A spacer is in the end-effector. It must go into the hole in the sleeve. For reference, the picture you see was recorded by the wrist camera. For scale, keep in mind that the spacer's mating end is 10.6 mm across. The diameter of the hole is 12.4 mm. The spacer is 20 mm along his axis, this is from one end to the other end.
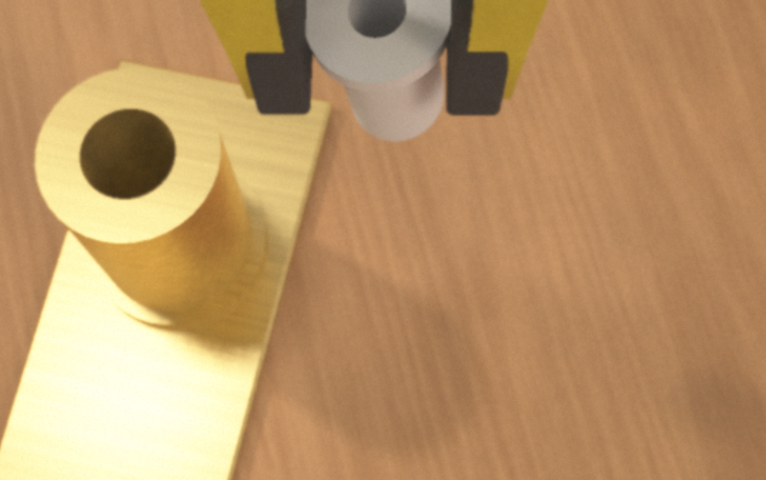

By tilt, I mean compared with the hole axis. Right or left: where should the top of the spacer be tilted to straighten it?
right
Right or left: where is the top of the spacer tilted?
left
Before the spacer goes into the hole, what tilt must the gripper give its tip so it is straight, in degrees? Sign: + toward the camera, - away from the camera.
+4°
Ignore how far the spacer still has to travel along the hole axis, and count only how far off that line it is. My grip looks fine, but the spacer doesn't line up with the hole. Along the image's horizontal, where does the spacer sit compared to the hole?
To the right of it.
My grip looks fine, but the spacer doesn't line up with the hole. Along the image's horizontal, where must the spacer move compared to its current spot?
To the left of it.
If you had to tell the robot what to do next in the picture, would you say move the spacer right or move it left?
I'd say move it left.
